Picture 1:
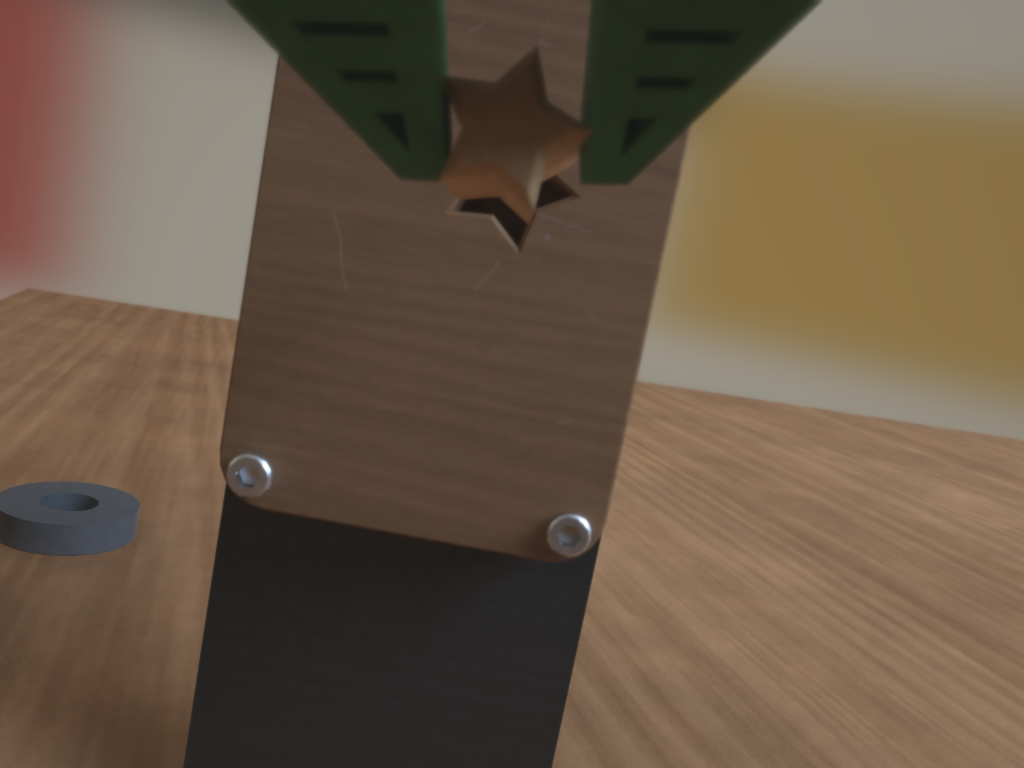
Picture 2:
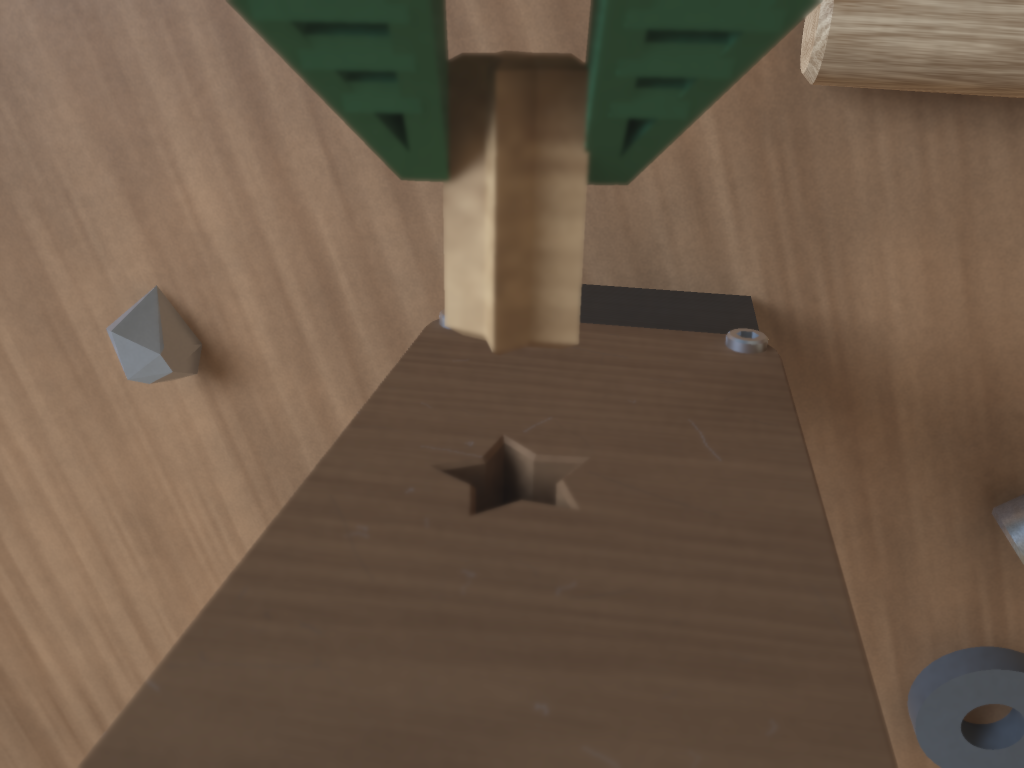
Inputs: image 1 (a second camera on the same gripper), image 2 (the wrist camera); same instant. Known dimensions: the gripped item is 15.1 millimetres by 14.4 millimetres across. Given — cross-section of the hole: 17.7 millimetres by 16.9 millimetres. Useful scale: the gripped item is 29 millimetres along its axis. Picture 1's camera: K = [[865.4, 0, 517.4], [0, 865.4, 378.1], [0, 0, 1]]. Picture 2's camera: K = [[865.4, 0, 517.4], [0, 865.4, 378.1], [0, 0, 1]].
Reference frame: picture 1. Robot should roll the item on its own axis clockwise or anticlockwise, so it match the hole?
clockwise
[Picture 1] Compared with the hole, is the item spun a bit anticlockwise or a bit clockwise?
anticlockwise
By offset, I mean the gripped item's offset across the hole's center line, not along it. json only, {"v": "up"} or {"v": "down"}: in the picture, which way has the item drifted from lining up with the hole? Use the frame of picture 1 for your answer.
{"v": "up"}
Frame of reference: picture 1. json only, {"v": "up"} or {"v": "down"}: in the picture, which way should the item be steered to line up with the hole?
{"v": "down"}
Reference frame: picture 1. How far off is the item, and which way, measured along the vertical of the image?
1.0 mm toward the top
